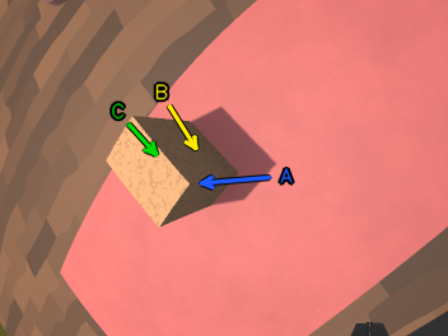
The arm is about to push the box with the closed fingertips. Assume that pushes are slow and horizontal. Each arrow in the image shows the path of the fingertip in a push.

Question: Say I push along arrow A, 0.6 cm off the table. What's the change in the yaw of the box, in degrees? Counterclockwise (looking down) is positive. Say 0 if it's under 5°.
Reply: -27
